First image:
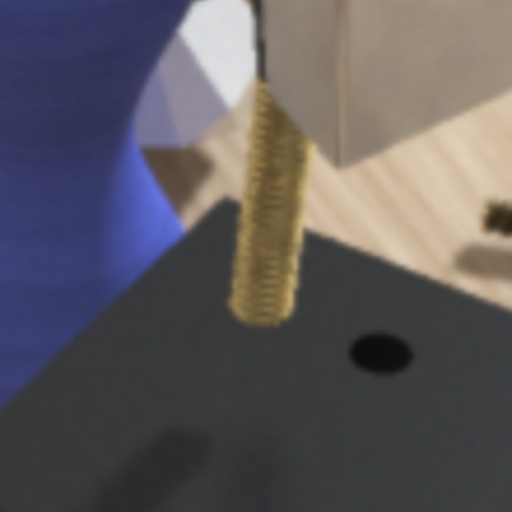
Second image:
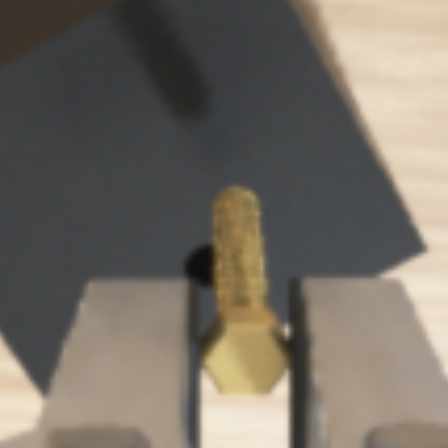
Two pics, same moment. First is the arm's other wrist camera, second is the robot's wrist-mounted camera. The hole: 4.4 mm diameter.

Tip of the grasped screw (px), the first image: [261, 307]

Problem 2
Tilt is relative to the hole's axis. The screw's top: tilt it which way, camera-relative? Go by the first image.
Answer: Away from the camera.
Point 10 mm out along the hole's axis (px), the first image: [392, 234]
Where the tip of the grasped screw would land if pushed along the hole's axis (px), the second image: [225, 177]
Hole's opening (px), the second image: [208, 266]
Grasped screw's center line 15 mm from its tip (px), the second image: [241, 286]
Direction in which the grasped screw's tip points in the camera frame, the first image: [-0.14, 0.63, 0.77]

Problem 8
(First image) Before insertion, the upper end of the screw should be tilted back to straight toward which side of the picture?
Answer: Left

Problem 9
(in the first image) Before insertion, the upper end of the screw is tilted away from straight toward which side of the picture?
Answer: Right
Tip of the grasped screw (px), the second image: [235, 207]
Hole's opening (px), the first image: [381, 353]

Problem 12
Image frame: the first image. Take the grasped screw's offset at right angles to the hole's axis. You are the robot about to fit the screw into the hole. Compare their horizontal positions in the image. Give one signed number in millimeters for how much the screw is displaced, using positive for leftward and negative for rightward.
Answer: +8.1 mm
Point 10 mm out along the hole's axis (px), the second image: [223, 317]

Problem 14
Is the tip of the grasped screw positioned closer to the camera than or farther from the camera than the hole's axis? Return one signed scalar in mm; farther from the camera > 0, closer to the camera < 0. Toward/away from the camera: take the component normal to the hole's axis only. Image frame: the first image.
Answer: -3.7

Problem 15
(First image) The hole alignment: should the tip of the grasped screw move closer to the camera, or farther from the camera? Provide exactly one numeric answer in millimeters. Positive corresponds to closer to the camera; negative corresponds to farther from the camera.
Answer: -3.7
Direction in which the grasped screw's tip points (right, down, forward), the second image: [0.00, -0.48, 0.88]
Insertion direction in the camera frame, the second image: [-0.11, -0.48, 0.87]
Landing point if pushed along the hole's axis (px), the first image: [257, 380]
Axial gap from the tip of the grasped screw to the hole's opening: 6.2 mm

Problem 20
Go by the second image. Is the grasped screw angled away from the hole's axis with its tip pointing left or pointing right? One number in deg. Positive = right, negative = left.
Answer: 5.9

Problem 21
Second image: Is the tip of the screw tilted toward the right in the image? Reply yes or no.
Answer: yes
